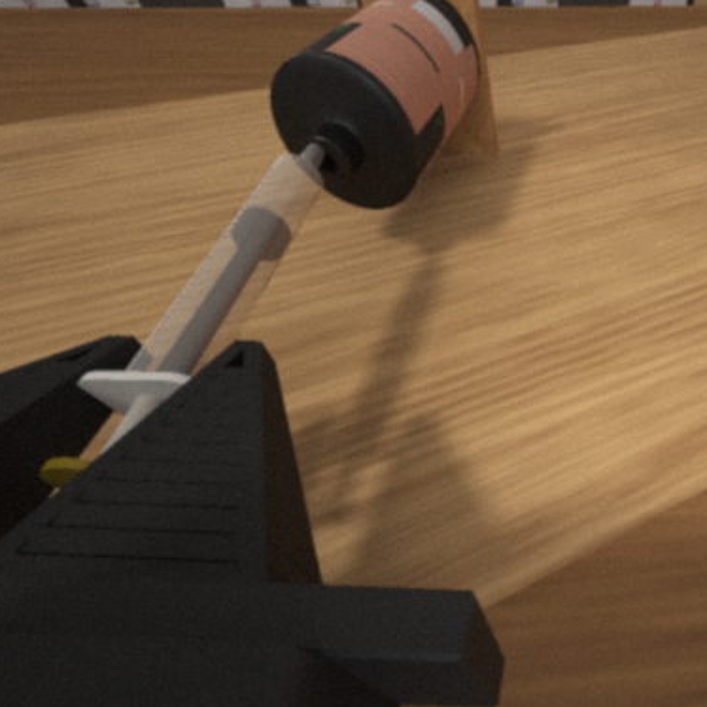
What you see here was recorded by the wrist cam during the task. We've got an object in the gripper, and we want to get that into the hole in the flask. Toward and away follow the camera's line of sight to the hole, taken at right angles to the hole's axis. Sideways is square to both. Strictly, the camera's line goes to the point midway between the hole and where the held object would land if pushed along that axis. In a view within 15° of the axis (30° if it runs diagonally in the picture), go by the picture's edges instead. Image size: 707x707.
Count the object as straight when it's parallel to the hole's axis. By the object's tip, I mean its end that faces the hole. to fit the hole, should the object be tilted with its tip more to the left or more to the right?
right

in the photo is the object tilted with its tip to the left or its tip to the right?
left

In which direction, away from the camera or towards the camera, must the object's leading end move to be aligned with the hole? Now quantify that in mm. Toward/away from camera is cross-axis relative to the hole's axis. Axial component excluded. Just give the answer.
2.2 mm away

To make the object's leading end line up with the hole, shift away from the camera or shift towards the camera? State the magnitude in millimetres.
2.2 mm away

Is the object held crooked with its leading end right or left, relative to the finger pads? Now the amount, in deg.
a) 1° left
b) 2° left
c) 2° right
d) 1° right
b
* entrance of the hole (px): (326, 162)
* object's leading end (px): (316, 151)
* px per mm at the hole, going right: 5.0
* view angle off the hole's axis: 39°
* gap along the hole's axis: 2.5 mm
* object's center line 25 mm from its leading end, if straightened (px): (265, 201)
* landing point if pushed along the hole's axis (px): (320, 146)
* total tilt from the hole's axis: 6°
